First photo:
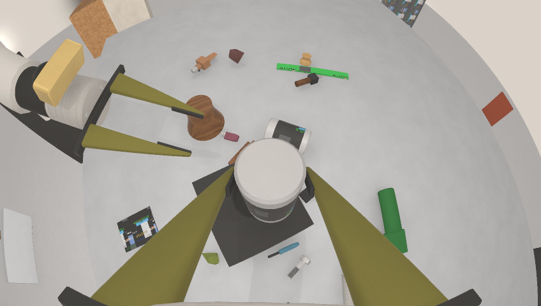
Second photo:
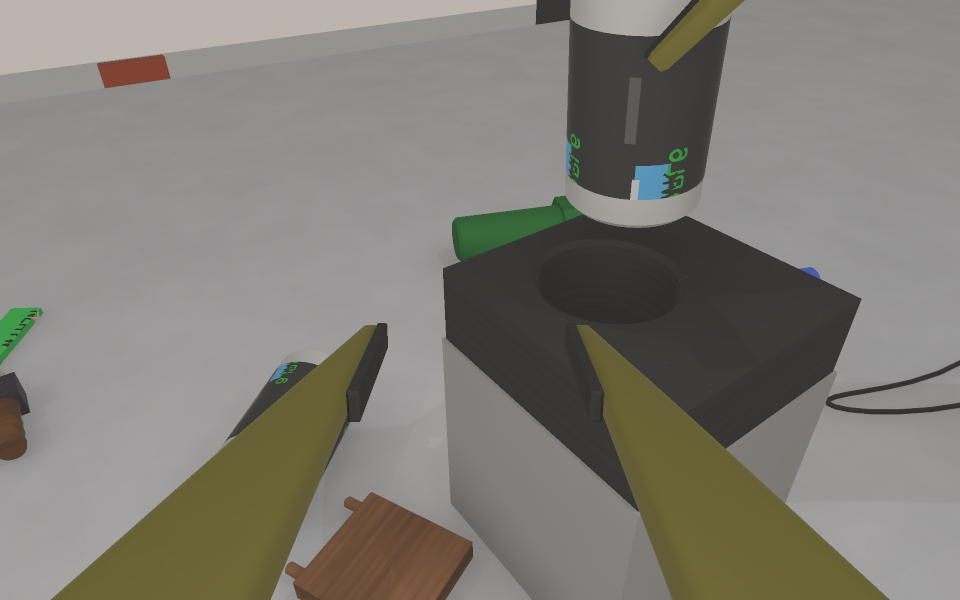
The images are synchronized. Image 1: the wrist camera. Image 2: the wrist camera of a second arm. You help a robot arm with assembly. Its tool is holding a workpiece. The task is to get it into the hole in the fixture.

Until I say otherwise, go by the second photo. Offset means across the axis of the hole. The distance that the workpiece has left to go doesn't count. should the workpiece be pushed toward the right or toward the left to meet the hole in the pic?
toward the left

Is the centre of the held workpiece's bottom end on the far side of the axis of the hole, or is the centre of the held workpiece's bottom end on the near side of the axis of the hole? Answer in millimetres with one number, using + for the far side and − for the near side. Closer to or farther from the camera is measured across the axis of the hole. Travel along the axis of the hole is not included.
16.8

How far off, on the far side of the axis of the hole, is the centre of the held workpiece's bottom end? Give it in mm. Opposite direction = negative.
16.8

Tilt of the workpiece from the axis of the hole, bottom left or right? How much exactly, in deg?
Right, 2°

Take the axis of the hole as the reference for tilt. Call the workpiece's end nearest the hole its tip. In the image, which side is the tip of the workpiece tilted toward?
Right

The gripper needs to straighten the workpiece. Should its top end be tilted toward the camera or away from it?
away

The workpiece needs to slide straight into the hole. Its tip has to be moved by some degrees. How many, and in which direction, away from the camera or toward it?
3 degrees, toward the camera.
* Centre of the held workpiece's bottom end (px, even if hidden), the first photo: [270, 199]
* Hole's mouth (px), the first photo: [255, 193]
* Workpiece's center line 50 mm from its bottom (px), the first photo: [270, 179]
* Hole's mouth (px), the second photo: [608, 277]
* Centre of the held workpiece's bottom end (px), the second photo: [631, 196]
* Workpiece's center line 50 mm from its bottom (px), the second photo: [646, 35]
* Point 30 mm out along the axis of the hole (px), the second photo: [618, 192]
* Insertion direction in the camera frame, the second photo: [0.01, 0.82, 0.58]
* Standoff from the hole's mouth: 20.8 mm
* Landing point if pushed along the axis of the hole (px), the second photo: [623, 252]
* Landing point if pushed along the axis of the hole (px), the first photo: [270, 203]

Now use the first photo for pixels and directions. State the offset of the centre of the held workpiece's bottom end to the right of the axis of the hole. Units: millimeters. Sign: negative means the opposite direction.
14.2

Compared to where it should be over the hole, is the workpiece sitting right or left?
right

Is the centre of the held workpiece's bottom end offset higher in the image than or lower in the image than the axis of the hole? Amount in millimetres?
Lower, 9.9 mm

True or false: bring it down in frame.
False
